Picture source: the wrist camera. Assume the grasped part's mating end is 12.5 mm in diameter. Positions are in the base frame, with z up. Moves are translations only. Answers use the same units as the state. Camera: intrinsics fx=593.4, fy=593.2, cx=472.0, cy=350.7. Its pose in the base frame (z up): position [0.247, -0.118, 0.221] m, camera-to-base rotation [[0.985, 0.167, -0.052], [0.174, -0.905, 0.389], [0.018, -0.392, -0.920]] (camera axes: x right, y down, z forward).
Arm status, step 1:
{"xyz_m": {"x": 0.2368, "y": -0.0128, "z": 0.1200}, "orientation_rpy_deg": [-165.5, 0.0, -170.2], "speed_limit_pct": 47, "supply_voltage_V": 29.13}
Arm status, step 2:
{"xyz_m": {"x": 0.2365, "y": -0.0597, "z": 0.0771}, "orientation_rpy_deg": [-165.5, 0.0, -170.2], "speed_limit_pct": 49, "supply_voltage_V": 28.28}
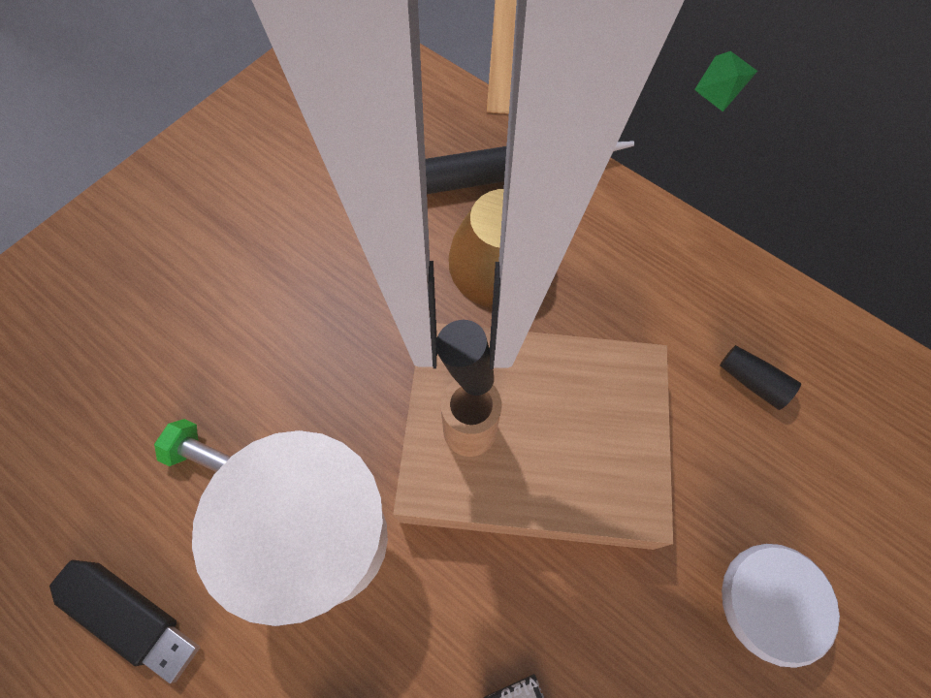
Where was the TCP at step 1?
{"x": 0.2368, "y": -0.0128, "z": 0.1200}
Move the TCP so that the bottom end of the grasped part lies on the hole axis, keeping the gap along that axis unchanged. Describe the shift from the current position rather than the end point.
{"x": -0.0006, "y": -0.0062, "z": 0.0000}
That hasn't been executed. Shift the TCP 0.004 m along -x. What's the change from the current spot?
{"x": -0.0040, "y": 0.0000, "z": 0.0000}
